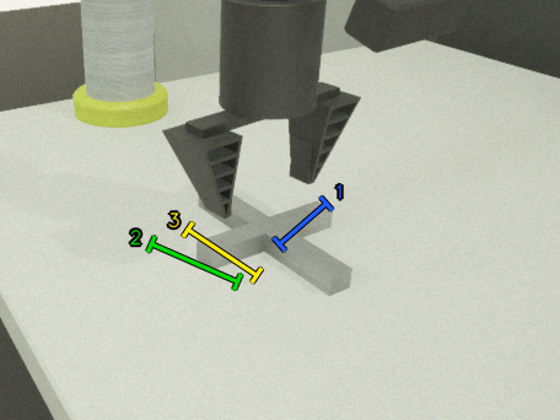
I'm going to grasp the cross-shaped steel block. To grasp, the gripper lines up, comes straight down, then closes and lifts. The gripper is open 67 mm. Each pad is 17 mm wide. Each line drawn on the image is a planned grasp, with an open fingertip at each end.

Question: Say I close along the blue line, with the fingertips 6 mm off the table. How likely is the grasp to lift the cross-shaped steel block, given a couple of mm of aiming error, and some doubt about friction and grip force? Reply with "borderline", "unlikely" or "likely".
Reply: unlikely
